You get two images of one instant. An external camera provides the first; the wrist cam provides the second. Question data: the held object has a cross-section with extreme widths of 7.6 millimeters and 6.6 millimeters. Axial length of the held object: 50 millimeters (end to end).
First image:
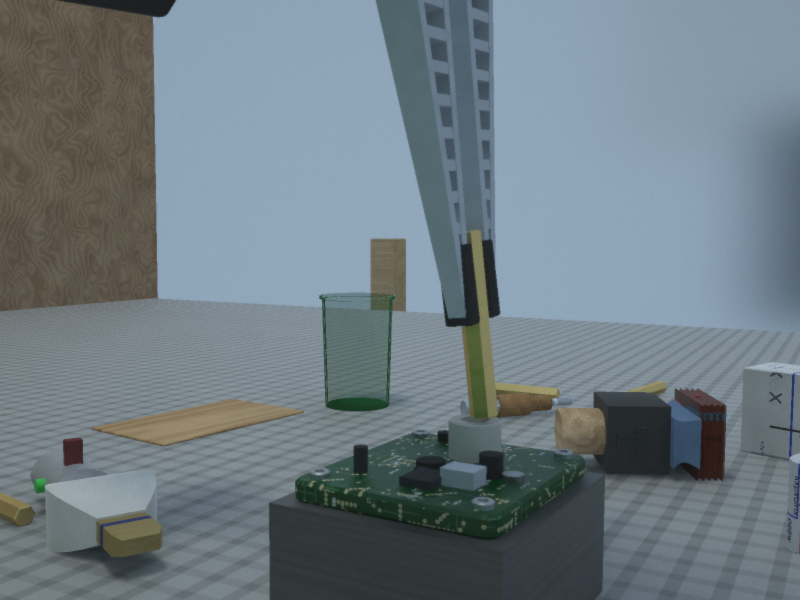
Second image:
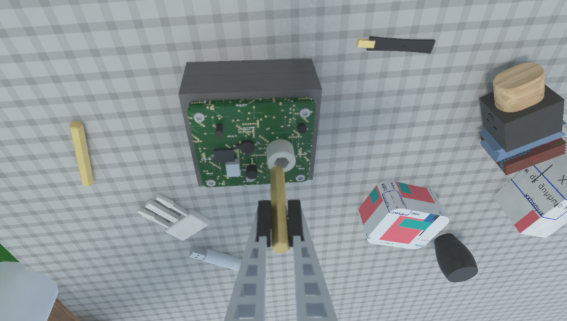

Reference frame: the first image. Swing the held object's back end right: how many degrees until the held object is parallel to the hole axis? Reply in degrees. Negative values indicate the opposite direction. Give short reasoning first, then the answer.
Tip at (484, 417)
30 mm back along its center line: (473, 305)
If it were straight, that would be at (485, 305)
The difference has a component of 12.0 px left
At about 3.79 px/mm, that's 12.0 / 3.79 = 3.2 mm
Its back end leans asin(3.2 / 30) = 6° that way, so its tip points right
Answer: 6
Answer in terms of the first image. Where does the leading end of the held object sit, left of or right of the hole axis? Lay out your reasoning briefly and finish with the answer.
Tip at (484, 417), hole at (475, 419)
Gap along the axis ≈ 1.5 mm
Pushed straight in, it lands at (484, 422)
Its miss has a component of 8.9 px right
Scale that way ≈ 3.72 px/mm
Offset = 8.9 / 3.72 = 2.4 mm
Answer: right
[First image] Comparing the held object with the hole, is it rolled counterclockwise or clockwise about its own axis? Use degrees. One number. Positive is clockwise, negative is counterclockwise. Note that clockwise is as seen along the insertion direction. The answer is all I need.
17
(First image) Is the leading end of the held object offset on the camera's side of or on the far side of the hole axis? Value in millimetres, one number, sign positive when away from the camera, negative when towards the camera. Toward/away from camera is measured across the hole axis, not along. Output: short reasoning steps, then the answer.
The first image: tip at (484, 417), hole at (475, 419)
The second image: tip at (277, 170), hole at (281, 162)
Let g be the gap along the axis, d the offset away from the first image's camera, and s the offset to the right in the first image
s ≈ 2.4 mm
In the first image it looks 0.7 mm out along the axis: 0.98 g + 0.21 d = 0.7
In the second image it looks -2.8 mm across the axis (right is positive): 0.94 d + 0.33 s = -2.8
Solving: g = 1.5 mm, d = -3.8 mm
Answer: -3.8
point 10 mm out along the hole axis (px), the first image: (475, 382)
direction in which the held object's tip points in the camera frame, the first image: [0.10, 0.99, 0.07]
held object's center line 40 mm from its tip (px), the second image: (279, 229)
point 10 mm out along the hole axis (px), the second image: (283, 176)
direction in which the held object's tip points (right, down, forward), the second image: [-0.04, -0.60, 0.80]
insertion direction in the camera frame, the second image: [-0.10, -0.67, 0.74]
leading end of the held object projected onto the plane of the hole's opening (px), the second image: (276, 168)
